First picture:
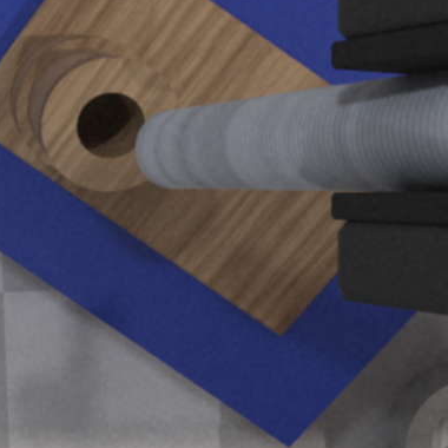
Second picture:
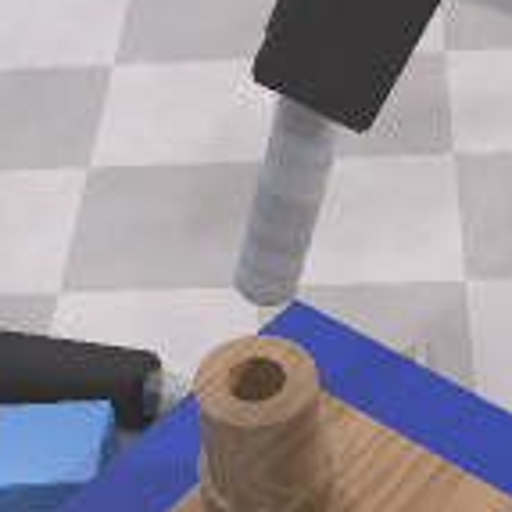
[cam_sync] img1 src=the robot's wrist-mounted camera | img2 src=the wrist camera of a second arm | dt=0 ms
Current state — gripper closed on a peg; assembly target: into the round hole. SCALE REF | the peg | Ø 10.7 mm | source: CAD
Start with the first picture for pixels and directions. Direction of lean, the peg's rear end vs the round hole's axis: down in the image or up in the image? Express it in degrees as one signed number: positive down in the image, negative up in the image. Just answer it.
-12
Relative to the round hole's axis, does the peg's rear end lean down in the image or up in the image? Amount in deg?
Up, 12 degrees
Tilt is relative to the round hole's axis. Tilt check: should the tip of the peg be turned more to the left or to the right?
right
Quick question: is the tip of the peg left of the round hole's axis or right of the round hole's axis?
Right
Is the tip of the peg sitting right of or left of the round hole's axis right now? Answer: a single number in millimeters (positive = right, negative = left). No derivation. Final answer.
3
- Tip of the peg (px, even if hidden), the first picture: (165,149)
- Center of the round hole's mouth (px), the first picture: (110,125)
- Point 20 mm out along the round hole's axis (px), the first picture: (139,147)
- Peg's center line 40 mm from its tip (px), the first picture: (408,133)
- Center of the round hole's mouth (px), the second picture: (255,379)
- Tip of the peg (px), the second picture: (262,293)
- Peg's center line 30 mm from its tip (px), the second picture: (305,133)
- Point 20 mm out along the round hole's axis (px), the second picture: (244,296)
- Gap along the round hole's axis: 21 mm
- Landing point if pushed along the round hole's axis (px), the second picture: (273,379)
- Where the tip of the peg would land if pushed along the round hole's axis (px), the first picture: (131,126)
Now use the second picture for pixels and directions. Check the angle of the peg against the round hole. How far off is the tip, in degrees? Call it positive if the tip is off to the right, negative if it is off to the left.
-19°
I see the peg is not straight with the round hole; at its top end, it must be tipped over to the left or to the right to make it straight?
It must be tipped to the left.
